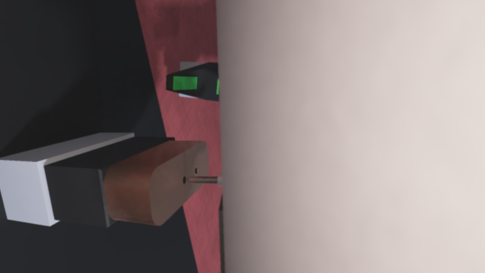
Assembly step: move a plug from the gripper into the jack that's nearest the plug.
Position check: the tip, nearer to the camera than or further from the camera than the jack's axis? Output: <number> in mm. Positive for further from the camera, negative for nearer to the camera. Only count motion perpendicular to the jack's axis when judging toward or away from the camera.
2
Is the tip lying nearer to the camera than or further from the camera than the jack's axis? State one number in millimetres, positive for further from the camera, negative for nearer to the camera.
2
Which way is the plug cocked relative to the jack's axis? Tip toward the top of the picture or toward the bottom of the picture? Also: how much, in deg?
Down, 2.5°
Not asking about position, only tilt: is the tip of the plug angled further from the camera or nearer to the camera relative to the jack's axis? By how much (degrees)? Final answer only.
Further, 0.6°
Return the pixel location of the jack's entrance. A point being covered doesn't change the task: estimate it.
(184, 180)
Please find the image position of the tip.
(188, 179)
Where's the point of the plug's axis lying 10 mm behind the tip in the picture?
(205, 179)
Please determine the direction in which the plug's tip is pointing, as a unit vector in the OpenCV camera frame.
[-0.93, 0.01, 0.37]
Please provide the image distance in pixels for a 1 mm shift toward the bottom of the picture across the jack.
1.8
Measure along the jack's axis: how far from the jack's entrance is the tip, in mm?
2 mm
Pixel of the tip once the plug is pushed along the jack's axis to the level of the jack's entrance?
(185, 179)
